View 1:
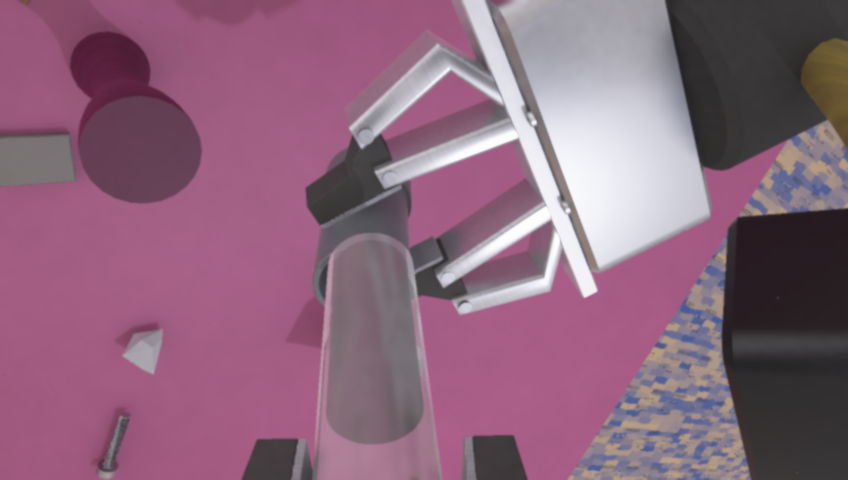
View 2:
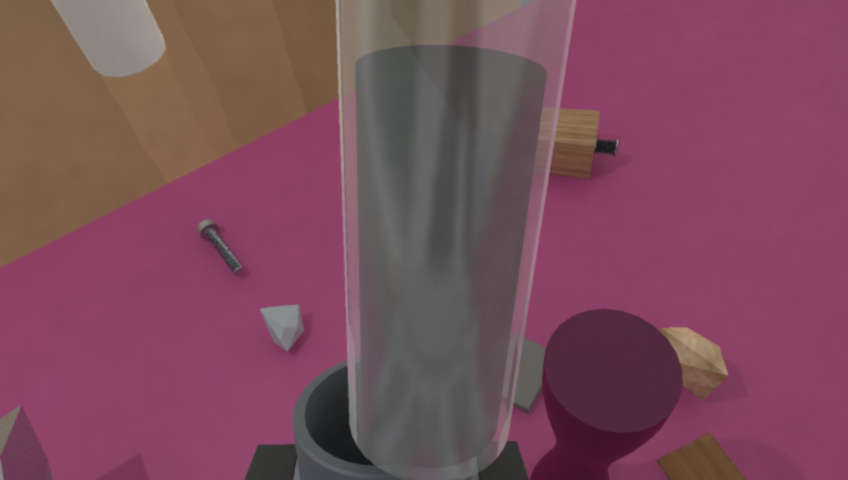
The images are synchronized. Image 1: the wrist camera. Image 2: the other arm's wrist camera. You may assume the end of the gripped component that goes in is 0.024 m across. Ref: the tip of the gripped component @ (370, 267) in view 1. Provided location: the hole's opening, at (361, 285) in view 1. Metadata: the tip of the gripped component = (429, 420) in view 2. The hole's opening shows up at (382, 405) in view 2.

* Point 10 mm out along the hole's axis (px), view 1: (360, 308)
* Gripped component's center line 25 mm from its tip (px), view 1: (372, 324)
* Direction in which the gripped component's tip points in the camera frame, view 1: [-0.08, -0.53, 0.85]
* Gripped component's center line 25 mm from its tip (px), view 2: (437, 283)
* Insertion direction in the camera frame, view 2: [0.01, 0.90, 0.43]
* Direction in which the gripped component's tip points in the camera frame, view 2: [-0.03, 0.87, 0.50]
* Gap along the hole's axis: 3 mm
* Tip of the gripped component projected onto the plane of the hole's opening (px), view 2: (429, 437)
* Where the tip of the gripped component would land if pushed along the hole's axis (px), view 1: (371, 259)

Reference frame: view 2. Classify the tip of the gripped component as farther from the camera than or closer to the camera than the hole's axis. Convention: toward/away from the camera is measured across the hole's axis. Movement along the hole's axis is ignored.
Closer

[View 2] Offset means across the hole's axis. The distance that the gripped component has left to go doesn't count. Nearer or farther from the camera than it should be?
nearer

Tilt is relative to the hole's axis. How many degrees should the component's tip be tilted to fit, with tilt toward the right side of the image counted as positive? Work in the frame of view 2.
3°

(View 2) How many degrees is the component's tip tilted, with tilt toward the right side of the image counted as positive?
-3°

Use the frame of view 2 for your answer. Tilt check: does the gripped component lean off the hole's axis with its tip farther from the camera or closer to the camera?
Farther

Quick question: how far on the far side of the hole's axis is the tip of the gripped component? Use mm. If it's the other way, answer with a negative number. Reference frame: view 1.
-10

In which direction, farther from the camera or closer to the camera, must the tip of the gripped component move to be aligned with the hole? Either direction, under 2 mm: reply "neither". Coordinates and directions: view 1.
Farther

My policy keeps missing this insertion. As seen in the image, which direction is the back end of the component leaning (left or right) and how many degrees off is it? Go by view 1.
Right, 2 degrees
